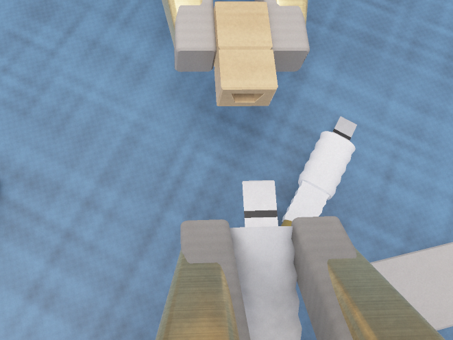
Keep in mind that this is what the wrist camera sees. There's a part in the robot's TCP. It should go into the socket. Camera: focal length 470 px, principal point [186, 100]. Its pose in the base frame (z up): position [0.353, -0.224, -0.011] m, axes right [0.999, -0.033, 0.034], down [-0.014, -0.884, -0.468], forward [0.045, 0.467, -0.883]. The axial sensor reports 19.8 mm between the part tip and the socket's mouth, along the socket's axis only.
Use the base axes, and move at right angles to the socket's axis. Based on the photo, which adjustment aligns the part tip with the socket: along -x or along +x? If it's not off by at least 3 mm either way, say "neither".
neither
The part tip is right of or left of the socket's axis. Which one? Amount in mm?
0.5 mm right
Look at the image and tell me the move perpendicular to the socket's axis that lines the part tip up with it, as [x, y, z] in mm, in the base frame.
[-0.1, 0.1, -2.1]
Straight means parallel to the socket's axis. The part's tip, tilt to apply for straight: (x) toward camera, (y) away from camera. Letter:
y
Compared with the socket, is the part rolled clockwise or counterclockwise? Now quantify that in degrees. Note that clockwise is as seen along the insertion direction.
2° counterclockwise
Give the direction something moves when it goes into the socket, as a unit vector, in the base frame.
[0.00, 1.00, 0.03]
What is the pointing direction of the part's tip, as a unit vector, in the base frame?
[0.00, 0.98, 0.19]
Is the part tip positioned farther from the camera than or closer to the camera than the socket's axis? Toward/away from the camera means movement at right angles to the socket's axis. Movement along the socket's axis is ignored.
Closer
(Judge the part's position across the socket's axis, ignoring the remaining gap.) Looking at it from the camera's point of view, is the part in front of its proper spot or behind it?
front
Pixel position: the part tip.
[256, 181]
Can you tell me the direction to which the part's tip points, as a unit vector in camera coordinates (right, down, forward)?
[-0.03, -0.96, 0.29]
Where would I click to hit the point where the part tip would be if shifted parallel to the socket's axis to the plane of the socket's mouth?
[248, 93]
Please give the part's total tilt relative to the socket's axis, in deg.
9
